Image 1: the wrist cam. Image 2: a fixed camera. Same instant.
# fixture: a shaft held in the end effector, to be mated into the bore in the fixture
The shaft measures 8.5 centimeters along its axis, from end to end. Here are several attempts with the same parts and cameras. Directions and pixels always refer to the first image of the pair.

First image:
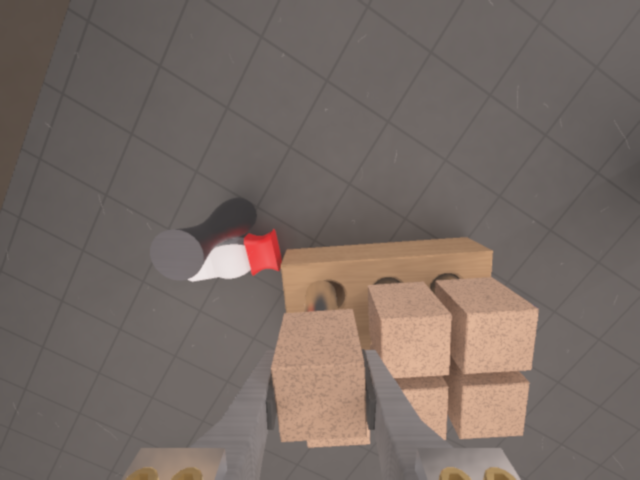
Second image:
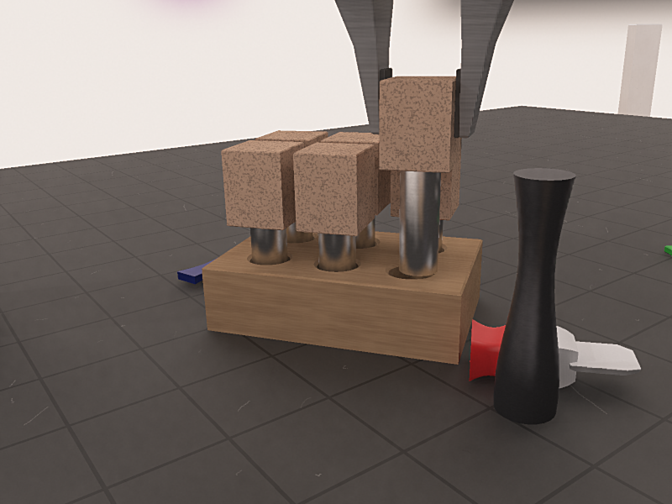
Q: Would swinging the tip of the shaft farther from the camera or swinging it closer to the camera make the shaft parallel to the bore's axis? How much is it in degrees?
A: 0.0°

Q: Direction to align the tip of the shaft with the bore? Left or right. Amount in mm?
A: 4.7 mm right
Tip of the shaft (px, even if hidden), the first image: (320, 292)

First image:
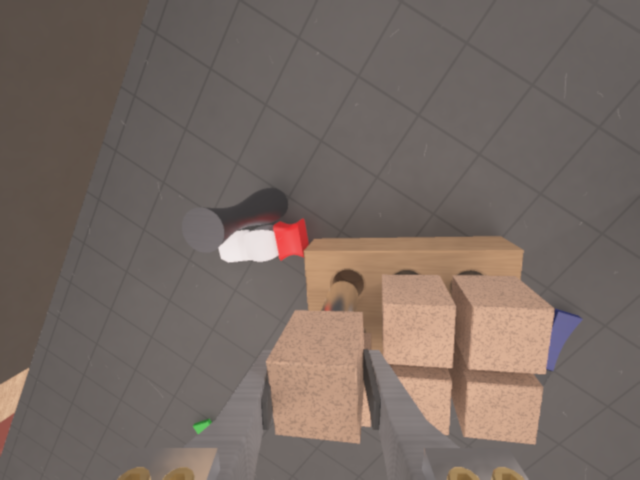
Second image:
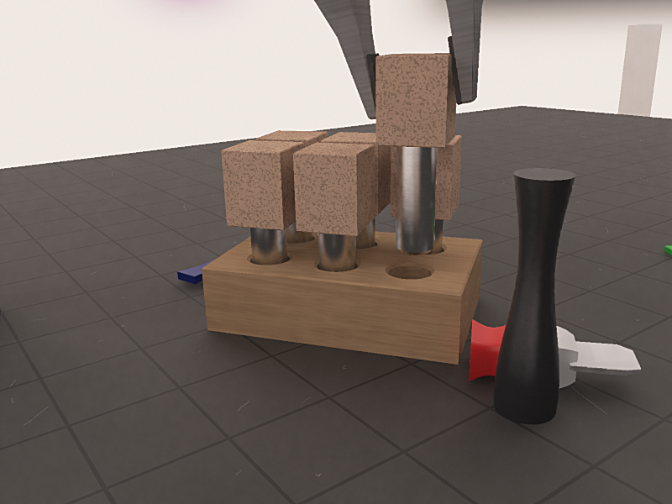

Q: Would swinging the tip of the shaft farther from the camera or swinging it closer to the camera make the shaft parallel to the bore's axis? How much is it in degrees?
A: 0.0°

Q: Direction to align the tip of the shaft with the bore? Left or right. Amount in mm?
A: 1.2 mm right
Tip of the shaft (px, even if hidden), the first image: (343, 294)

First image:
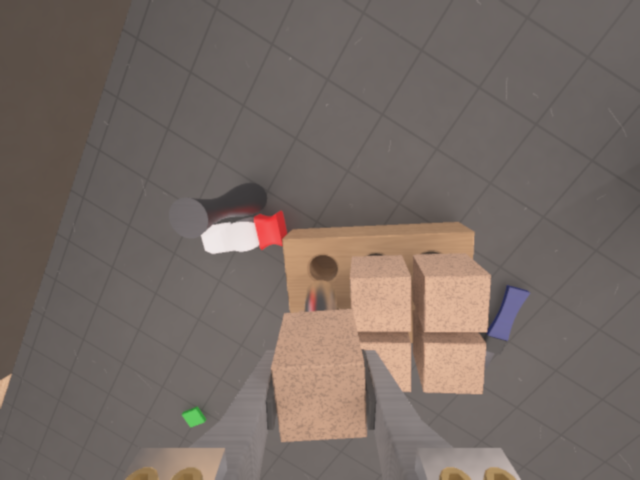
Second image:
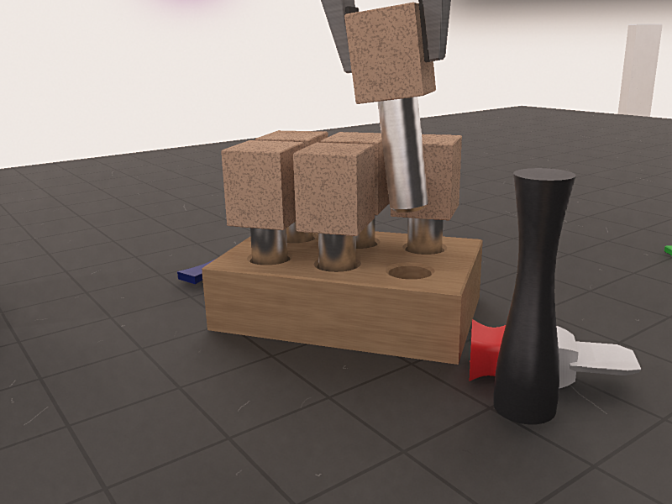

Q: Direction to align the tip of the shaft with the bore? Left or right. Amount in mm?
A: 3.3 mm left
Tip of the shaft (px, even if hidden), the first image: (320, 292)

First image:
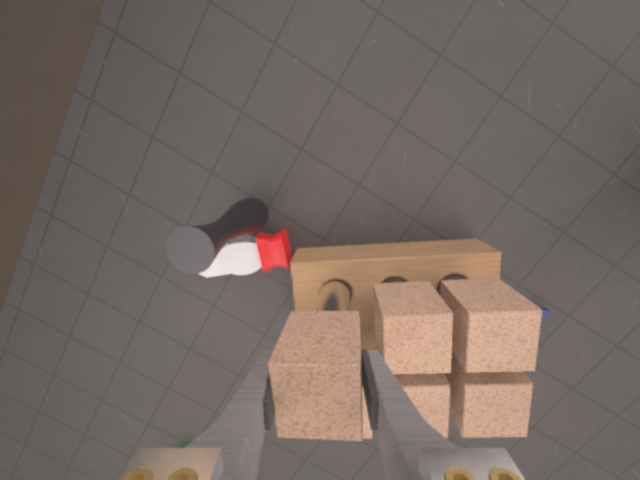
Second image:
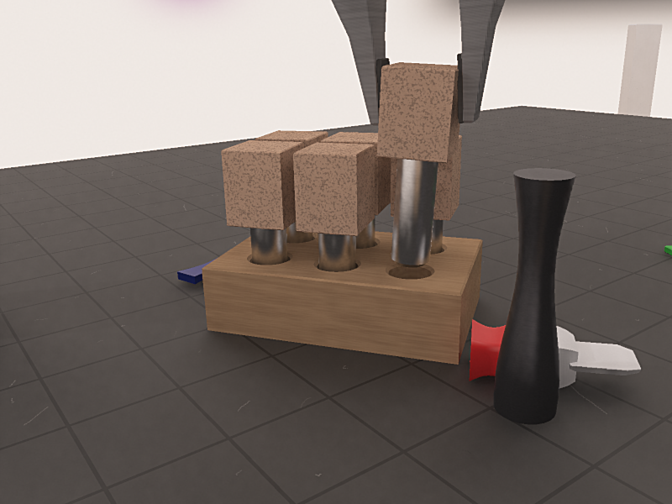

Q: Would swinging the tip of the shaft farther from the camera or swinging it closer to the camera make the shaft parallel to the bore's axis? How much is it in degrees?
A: 0.3° closer

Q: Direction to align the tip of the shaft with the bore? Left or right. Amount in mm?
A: 0.9 mm right
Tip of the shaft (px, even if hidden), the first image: (334, 294)

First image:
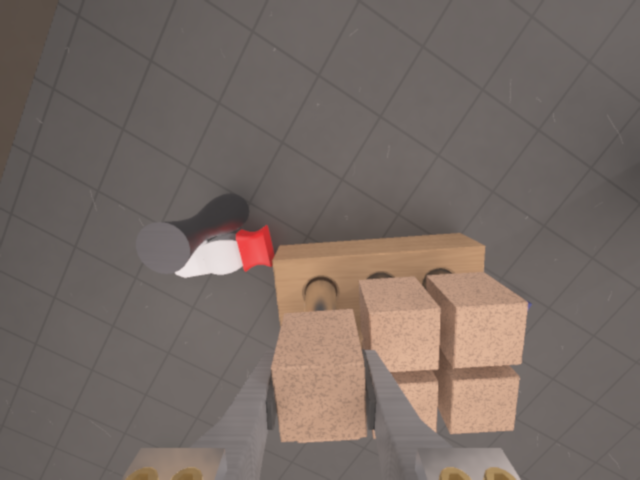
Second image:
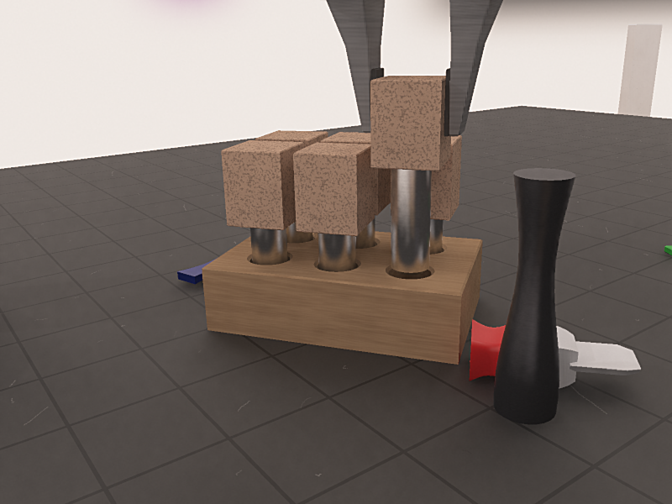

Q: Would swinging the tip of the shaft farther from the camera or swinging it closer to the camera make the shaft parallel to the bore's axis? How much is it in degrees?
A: 0.0°

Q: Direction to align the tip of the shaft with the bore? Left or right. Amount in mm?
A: 0.0 mm
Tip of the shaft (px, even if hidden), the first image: (320, 292)

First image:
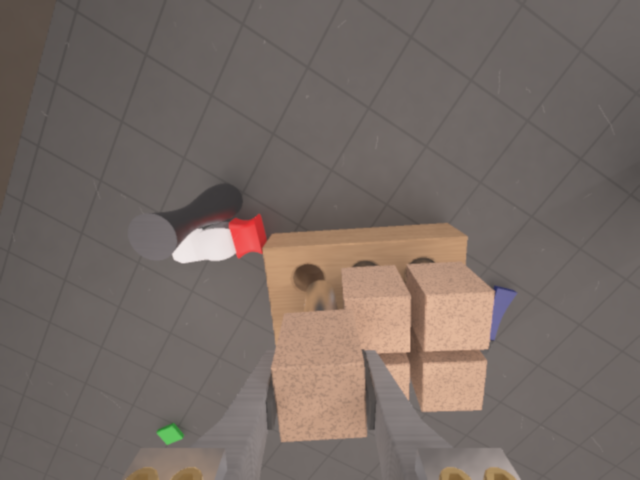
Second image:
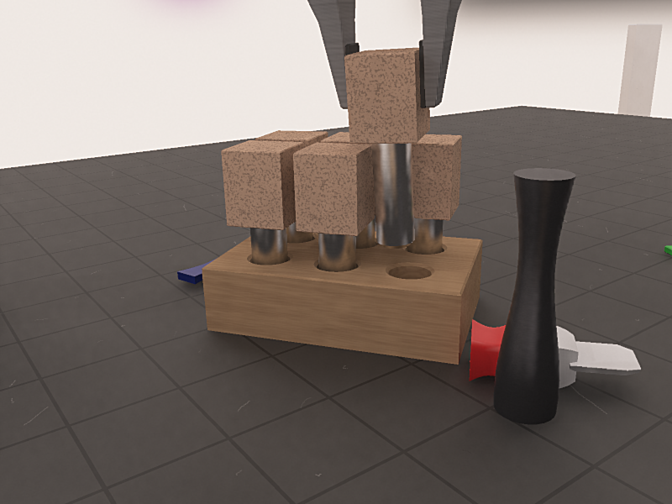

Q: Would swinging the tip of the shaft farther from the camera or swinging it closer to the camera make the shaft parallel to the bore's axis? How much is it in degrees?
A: 2.9° closer

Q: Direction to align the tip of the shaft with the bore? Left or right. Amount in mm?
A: 8.4 mm left
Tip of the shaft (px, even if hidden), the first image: (320, 292)
